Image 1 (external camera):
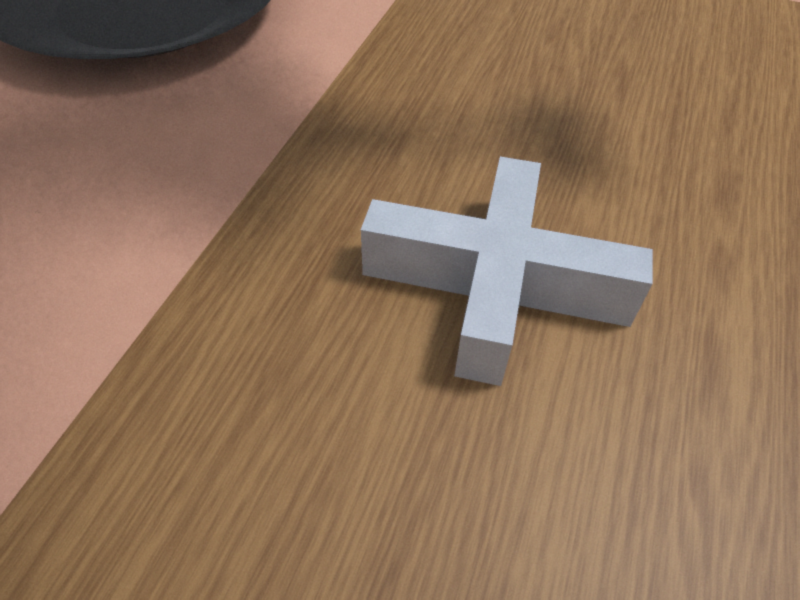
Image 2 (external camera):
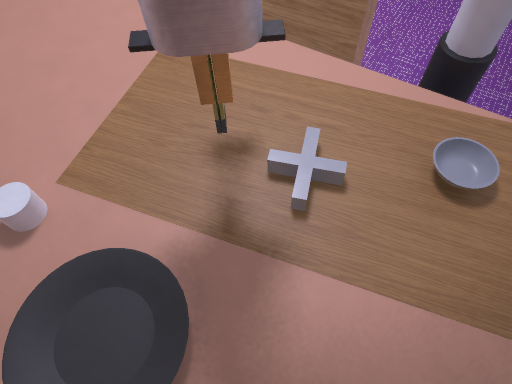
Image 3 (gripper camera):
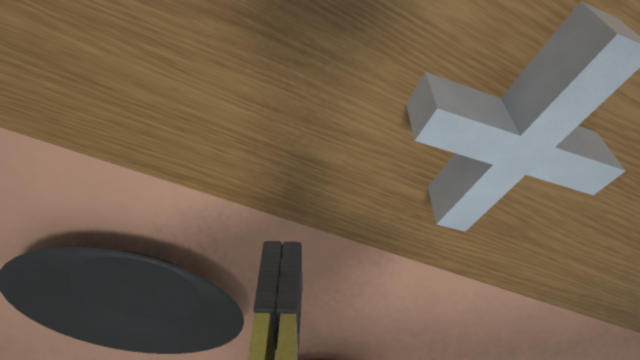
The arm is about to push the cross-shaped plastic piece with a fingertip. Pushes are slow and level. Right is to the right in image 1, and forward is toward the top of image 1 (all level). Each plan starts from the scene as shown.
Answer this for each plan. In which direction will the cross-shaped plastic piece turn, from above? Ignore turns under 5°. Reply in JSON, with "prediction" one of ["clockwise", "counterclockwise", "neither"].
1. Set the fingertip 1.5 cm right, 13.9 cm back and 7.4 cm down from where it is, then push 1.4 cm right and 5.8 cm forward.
{"prediction": "counterclockwise"}
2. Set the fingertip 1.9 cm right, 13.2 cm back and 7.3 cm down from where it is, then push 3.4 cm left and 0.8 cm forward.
{"prediction": "clockwise"}
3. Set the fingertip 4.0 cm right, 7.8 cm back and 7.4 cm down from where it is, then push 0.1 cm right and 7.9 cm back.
{"prediction": "clockwise"}
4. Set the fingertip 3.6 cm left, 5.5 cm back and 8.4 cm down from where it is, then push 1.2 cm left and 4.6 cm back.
{"prediction": "counterclockwise"}
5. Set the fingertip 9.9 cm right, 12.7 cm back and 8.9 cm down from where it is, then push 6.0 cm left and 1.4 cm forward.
{"prediction": "neither"}
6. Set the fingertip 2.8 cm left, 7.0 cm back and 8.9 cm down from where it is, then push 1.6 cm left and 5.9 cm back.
{"prediction": "counterclockwise"}
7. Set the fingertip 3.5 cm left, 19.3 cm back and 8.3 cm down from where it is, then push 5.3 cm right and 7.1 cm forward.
{"prediction": "counterclockwise"}
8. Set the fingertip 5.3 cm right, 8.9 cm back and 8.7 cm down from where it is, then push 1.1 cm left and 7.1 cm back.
{"prediction": "clockwise"}
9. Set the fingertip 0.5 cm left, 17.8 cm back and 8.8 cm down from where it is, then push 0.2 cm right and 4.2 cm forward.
{"prediction": "neither"}
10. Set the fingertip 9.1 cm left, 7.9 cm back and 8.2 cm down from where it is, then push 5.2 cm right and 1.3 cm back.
{"prediction": "neither"}
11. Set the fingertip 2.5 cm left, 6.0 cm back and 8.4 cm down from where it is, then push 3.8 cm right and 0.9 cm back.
{"prediction": "clockwise"}
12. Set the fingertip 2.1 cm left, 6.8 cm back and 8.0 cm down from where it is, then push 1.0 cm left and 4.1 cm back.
{"prediction": "counterclockwise"}
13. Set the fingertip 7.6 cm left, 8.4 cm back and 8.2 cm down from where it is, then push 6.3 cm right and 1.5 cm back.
{"prediction": "neither"}
